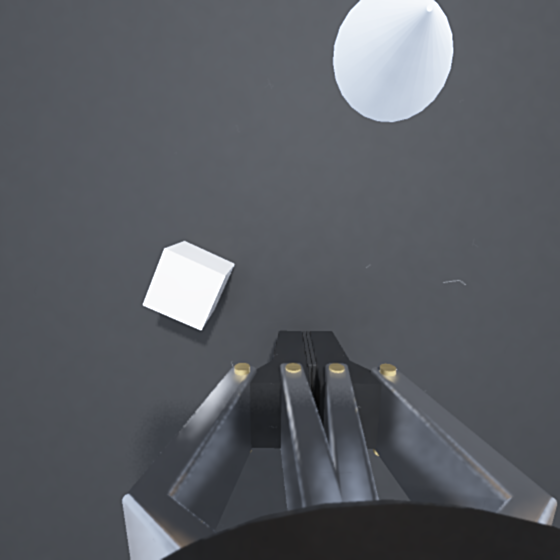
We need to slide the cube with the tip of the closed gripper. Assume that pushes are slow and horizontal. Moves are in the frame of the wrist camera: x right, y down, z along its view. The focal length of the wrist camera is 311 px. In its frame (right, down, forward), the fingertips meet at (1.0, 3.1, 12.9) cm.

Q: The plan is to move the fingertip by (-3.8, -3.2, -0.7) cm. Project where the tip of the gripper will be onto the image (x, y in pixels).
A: (209, 278)

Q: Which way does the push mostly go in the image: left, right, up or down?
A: left

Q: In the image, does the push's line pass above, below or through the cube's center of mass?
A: Above it

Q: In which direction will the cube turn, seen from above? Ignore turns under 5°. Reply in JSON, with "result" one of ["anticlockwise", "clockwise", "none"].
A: {"result": "anticlockwise"}

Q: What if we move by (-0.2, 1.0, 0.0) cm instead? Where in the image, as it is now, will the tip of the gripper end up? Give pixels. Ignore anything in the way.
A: (299, 380)

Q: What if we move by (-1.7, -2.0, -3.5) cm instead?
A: (256, 317)
